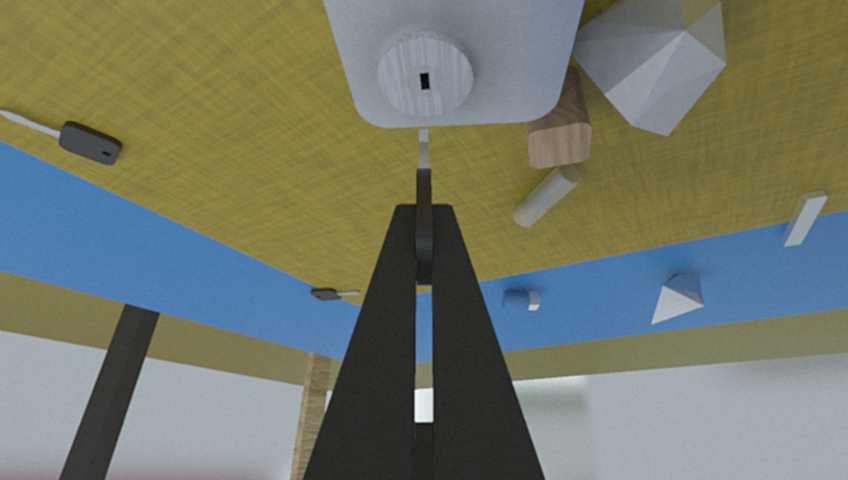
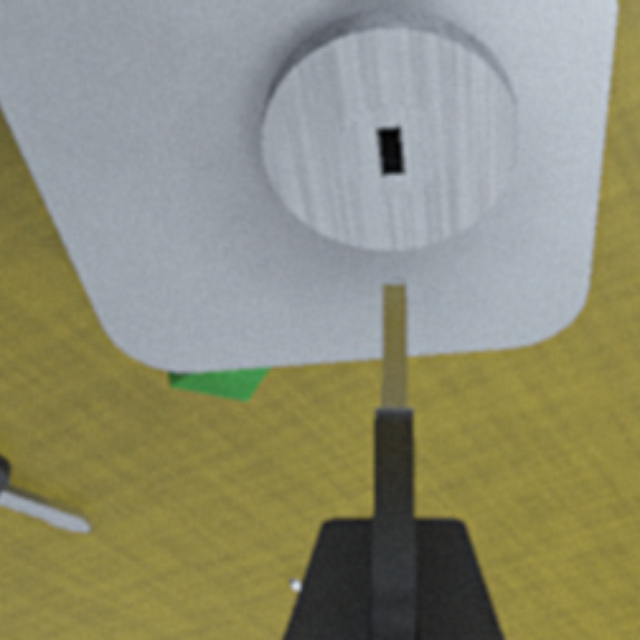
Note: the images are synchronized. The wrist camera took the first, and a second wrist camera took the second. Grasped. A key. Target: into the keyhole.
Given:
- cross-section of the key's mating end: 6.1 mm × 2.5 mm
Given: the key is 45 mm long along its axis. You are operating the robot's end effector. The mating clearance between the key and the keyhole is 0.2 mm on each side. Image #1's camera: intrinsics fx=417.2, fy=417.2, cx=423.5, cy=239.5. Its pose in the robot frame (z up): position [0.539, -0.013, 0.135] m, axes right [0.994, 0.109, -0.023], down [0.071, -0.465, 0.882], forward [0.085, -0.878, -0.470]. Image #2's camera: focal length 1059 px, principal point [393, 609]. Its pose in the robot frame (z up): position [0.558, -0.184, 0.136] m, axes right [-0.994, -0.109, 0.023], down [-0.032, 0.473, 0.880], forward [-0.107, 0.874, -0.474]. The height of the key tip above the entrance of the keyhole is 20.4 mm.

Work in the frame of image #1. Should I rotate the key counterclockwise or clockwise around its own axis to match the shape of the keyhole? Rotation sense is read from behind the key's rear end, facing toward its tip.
Counterclockwise
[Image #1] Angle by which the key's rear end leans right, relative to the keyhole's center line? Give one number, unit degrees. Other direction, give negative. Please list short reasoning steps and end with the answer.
Tip at [423, 131]
30 mm back along its center line: [423, 217]
If it were straight, that would be at [420, 222]
The difference has a component of 2.9 px right
At about 4.02 px/mm, that's 2.9 / 4.02 = 0.7 mm
Its rear end leans asin(0.7 / 30) = 1° that way, so its tip points left
Answer: 1
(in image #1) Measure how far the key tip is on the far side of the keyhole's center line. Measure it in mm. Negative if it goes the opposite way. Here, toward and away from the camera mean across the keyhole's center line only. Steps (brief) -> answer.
Image #1: tip at [423, 131], keyhole at [424, 81]
Image #2: tip at [394, 282], keyhole at [391, 151]
Let g be the gap along the axis, d the offset away from image #1's camera, and s the offset to the right in image #1
s ≈ 0.1 mm
In image #1 it looks 13.3 mm out along the axis: 0.66 g + 0.75 d = 13.3
In image #2 it looks 12.7 mm out along the axis: 0.62 g - 0.78 d - 0.04 s = 12.7
Solving: g = 20.3 mm, d = -0.1 mm
Answer: -0.1
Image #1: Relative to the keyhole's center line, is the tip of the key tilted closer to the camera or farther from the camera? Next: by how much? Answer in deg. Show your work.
Tip at [423, 131]
30 mm back along its center line: [423, 217]
If it were straight, that would be at [420, 222]
The difference has a component of 4.7 px closer to the camera
At about 2.06 px/mm, that's 4.7 / 2.06 = 2.3 mm
Its rear end leans asin(2.3 / 30) = 4° that way, so its tip points farther from the camera
Answer: 4° farther
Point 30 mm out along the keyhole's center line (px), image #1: [422, 158]
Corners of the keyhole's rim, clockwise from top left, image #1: [419, 72], [428, 72], [430, 89], [421, 89]
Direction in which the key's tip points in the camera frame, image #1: [0.00, -0.84, 0.53]
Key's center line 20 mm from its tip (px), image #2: [394, 443]
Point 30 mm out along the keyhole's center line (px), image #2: [397, 351]
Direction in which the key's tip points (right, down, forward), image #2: [0.00, -0.91, 0.41]
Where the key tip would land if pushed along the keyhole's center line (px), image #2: [390, 152]
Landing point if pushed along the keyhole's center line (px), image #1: [425, 81]
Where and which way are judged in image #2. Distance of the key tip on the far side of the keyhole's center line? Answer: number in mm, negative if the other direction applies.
0.1
